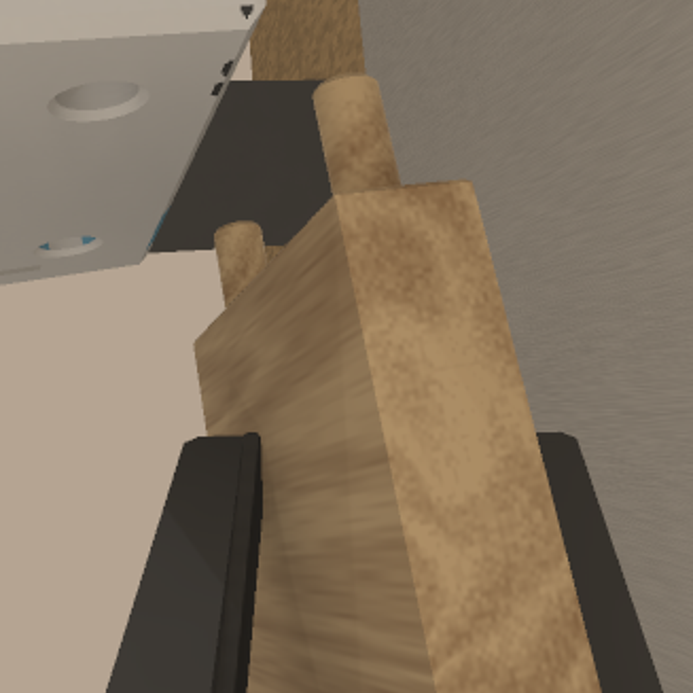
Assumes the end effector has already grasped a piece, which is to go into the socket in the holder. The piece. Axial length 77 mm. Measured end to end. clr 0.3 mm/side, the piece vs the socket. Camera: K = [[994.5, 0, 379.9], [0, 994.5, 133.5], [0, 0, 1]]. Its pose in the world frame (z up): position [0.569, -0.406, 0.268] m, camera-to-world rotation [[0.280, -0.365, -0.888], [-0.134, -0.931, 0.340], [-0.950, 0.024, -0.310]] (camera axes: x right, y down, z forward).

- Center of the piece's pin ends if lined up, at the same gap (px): (81, 191)
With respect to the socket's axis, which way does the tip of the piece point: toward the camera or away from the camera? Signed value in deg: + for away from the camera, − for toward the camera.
1
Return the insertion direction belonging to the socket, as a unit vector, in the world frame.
[0.00, 0.99, 0.10]
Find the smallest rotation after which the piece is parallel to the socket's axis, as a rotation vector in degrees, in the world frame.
[2, 0, 0]
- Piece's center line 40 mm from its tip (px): (356, 568)
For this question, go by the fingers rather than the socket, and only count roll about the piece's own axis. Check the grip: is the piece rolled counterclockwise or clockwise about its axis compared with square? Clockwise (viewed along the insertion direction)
Clockwise
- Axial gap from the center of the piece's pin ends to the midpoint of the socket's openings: 0.3 mm
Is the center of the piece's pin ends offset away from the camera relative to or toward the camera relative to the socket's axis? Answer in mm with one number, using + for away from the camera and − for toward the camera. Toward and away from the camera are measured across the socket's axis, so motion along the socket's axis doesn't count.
4.6
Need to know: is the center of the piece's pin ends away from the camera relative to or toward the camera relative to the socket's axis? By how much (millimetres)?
Away, 4.6 mm
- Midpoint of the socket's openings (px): (80, 188)
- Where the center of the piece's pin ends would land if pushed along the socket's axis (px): (280, 165)
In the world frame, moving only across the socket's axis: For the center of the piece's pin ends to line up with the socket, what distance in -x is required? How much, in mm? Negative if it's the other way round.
-1.3
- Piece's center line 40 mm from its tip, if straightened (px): (367, 565)
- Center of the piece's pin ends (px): (281, 167)
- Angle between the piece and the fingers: 34°
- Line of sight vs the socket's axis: 72°
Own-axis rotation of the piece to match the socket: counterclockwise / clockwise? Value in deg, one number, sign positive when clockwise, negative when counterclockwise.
-1
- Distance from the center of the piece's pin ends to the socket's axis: 20.6 mm
